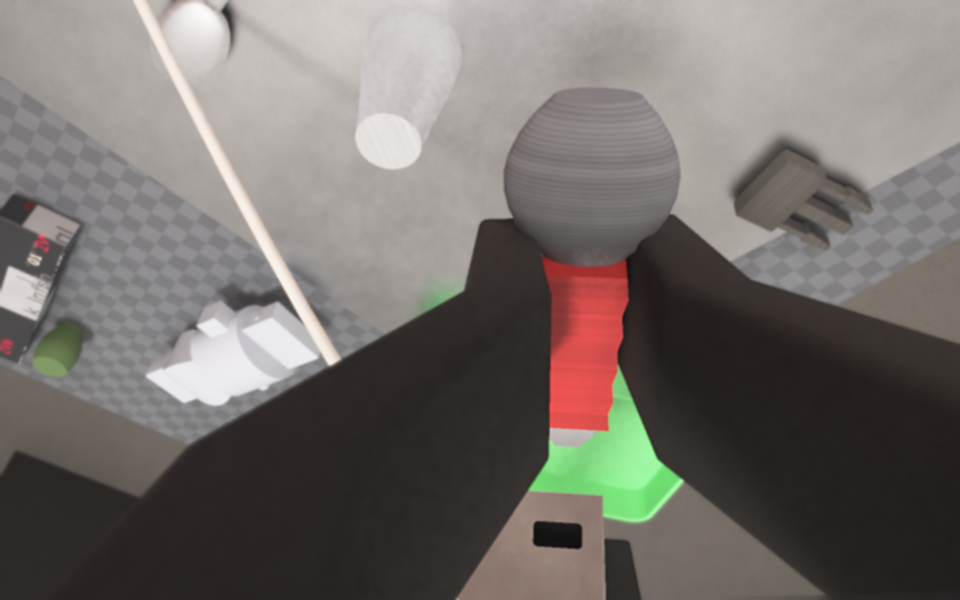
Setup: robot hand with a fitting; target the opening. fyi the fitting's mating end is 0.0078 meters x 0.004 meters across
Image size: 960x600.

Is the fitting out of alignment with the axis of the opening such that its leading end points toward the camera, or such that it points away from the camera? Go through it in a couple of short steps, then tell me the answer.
If it were straight, the fitting would be seen about 33° from end-on
It's seen about 39° from end-on
Its back end leans 39 - 33 = 6° away from the camera, so its leading end points toward the camera
So: toward
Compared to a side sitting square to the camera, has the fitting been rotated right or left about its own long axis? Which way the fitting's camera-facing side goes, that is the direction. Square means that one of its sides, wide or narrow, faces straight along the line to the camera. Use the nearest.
right
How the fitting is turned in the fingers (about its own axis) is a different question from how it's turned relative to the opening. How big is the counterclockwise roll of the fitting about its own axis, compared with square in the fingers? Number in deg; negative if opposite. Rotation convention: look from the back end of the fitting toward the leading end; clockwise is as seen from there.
-6
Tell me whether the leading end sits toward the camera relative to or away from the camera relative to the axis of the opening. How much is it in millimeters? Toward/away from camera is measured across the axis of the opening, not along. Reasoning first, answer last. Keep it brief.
Leading end at (566, 441), opening at (557, 534)
Gap along the axis ≈ 29.8 mm
Pushed straight in, it lands at (557, 533)
Its miss has a component of 1.6 px away from the camera
Scale that way ≈ 5.24 px/mm
Offset = 1.6 / 5.24 = 0.3 mm
So: 0.3 mm away
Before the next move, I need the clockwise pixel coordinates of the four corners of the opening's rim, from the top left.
(533, 520), (582, 523), (582, 549), (532, 546)
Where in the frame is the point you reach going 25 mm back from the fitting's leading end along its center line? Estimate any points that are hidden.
(578, 318)
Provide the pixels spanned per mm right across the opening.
5.7
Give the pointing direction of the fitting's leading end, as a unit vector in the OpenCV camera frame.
[0.02, 0.76, 0.65]
